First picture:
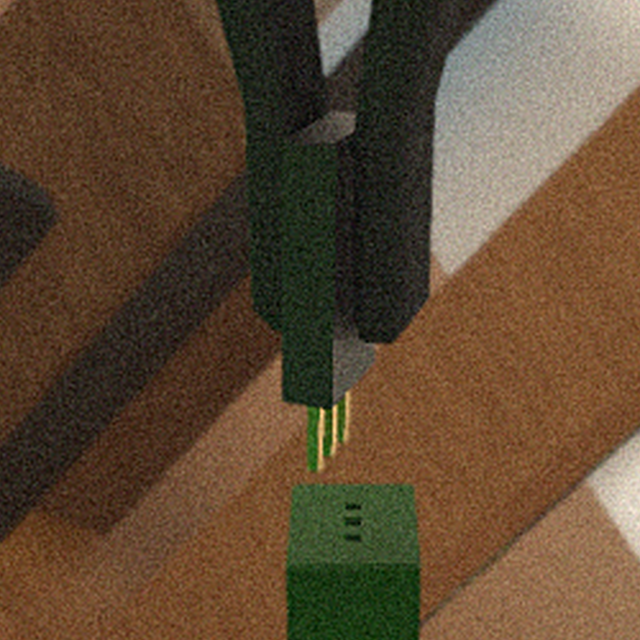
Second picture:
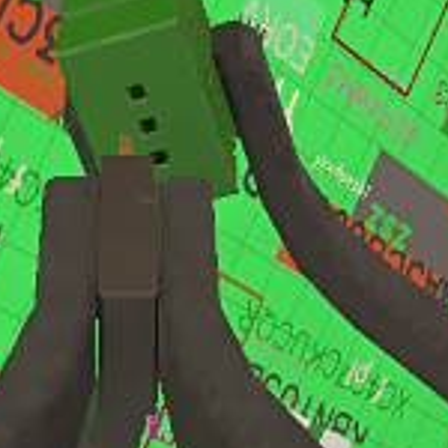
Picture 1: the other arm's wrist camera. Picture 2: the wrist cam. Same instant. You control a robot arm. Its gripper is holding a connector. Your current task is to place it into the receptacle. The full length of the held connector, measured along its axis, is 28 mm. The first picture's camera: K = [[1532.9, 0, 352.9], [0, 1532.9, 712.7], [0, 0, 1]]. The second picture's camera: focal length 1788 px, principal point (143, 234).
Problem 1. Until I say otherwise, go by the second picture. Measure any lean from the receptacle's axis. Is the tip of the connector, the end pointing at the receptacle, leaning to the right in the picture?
No
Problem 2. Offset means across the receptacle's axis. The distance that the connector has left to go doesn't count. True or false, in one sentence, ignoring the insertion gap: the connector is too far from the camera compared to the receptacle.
True, it is too far from the camera.
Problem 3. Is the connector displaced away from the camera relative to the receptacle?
Yes
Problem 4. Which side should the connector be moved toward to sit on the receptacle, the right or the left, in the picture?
right
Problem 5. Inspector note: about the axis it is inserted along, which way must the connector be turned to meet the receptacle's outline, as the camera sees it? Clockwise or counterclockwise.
counterclockwise
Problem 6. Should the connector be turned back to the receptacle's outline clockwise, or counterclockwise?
counterclockwise
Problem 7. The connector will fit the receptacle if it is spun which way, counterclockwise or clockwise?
counterclockwise
